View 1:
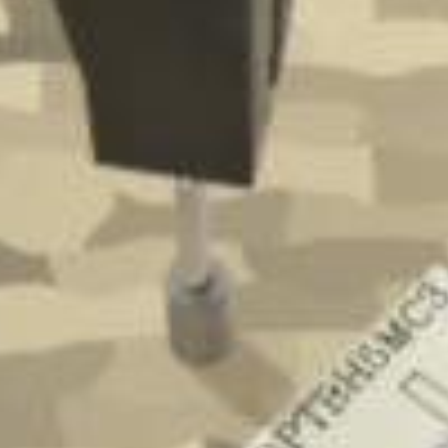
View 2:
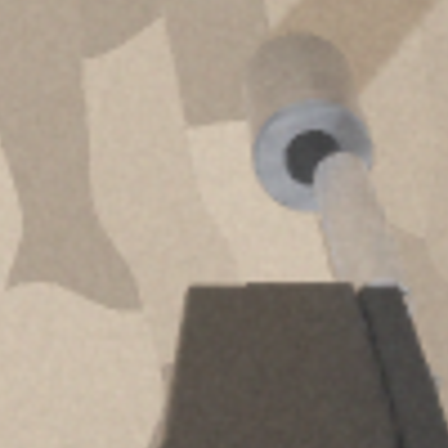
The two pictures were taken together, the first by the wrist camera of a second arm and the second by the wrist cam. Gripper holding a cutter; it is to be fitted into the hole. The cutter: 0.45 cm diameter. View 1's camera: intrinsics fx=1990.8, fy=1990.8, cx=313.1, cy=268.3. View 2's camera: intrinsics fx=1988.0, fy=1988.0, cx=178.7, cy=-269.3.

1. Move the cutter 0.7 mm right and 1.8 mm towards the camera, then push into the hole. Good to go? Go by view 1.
No. That move goes the wrong way. Swing the cutter's rear end 2 deg left, pivoting on its leading end. Move the cutter 0.7 mm right and 1.8 mm away from the camera. Then guide it straight in.
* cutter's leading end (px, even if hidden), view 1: (192, 276)
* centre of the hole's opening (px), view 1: (197, 279)
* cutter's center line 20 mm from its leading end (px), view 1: (191, 192)
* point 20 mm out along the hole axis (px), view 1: (191, 193)
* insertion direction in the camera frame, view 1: [-0.01, 0.59, 0.81]
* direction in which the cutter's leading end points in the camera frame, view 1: [-0.05, 0.57, 0.82]
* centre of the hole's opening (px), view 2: (313, 158)
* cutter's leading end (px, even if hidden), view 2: (341, 178)
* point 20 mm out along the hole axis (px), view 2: (339, 275)
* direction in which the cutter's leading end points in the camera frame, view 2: [-0.04, -0.16, 0.99]
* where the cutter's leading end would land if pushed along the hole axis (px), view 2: (337, 160)
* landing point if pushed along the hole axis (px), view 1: (193, 290)

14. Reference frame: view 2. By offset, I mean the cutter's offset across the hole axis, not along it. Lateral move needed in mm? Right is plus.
-1.8 mm
